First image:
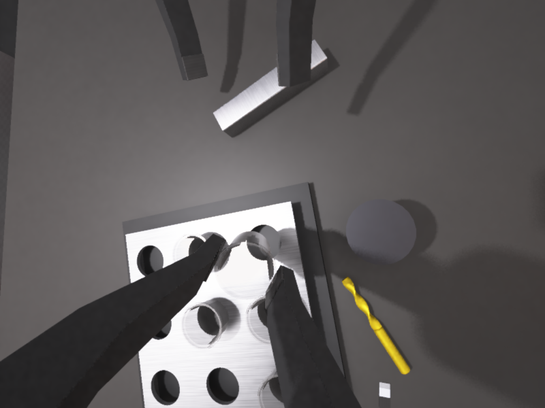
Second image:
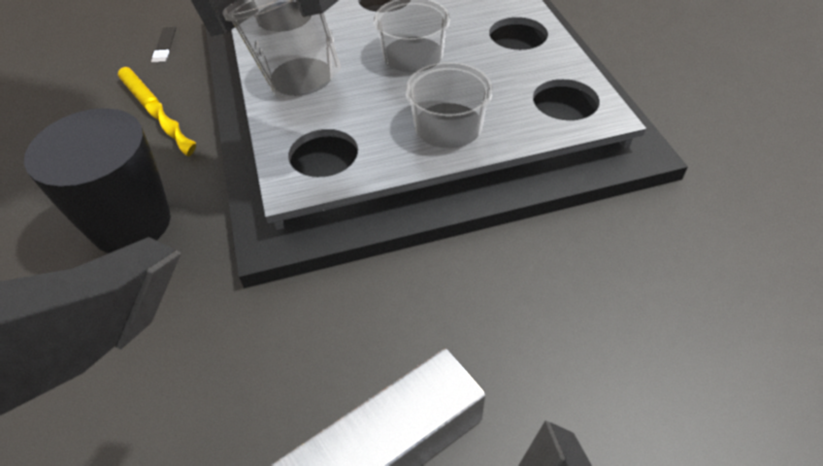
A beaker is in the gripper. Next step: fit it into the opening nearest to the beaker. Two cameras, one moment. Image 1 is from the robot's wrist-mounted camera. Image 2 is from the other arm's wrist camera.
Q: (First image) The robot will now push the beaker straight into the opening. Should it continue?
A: Not yet. Tilt the beaker's back end 20° up in the image and 10° away from the camera, pivoting on its leading end. Move the beaker 2.8 mm up in the image. Then slide it straight in.
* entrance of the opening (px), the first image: (263, 242)
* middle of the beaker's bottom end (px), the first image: (250, 249)
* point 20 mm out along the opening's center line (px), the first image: (255, 244)
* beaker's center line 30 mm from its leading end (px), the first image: (245, 270)
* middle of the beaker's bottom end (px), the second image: (306, 79)
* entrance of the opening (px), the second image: (323, 152)
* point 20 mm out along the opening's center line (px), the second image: (315, 113)
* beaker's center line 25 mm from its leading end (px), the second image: (277, 12)
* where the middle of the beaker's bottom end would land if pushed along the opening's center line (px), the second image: (320, 148)
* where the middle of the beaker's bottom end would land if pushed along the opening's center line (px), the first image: (264, 245)
